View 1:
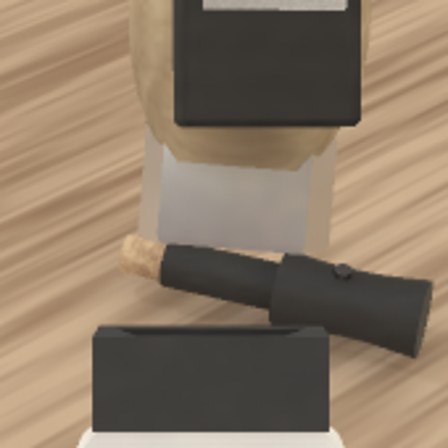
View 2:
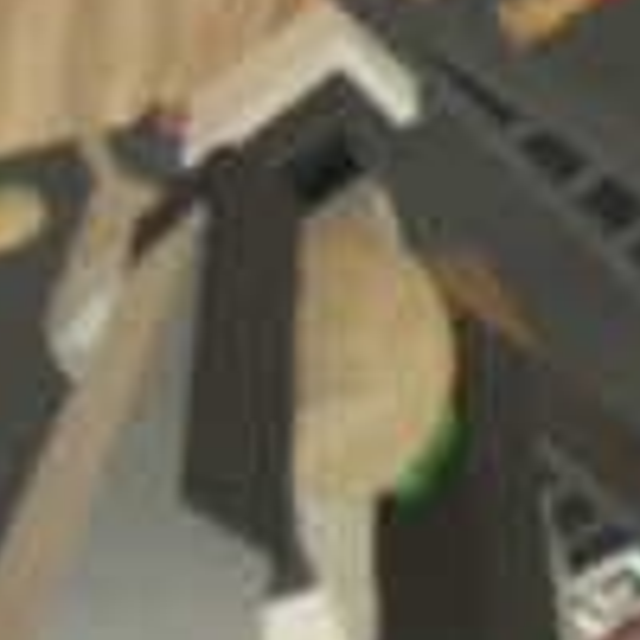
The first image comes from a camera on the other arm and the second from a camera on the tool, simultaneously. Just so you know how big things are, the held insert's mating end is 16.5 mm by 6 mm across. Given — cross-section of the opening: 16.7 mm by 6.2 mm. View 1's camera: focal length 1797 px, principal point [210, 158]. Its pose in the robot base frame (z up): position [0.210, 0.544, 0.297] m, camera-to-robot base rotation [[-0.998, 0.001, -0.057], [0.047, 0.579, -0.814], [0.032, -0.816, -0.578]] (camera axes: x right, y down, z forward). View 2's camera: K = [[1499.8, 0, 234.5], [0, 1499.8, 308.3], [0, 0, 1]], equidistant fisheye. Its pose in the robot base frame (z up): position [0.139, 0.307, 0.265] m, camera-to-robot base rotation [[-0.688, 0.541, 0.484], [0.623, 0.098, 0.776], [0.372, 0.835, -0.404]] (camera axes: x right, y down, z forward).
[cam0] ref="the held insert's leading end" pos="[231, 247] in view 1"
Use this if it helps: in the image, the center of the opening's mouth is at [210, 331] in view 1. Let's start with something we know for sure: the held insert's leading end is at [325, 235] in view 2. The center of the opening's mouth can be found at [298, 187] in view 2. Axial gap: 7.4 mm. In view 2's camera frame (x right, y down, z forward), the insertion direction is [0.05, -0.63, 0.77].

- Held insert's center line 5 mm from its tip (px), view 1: [236, 188]
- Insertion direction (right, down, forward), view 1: [0.00, 1.00, 0.01]
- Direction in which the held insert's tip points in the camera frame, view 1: [-0.08, 1.00, 0.00]
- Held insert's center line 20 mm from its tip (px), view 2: [337, 360]
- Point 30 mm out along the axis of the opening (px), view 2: [293, 387]
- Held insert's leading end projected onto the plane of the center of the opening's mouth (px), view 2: [325, 192]
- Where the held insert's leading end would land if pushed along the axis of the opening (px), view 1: [231, 334]

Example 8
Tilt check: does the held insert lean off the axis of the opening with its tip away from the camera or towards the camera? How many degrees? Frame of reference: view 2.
3.7° away

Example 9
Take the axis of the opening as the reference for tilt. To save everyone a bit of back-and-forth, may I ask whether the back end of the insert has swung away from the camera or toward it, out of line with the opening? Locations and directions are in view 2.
Toward

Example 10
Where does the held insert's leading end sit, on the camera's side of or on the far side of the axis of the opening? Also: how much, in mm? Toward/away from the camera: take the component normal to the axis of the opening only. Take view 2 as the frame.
0.5 mm to the far side

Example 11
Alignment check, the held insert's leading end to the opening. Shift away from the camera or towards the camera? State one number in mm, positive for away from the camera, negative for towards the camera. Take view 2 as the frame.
-0.5

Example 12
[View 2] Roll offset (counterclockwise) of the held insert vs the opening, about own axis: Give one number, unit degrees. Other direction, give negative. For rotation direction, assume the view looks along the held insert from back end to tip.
-2.8

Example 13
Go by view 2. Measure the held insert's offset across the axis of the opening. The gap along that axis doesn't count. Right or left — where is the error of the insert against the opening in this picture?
Right

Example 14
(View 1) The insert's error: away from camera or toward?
Toward the camera.

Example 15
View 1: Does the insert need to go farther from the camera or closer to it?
Farther from the camera, by 2.2 mm.
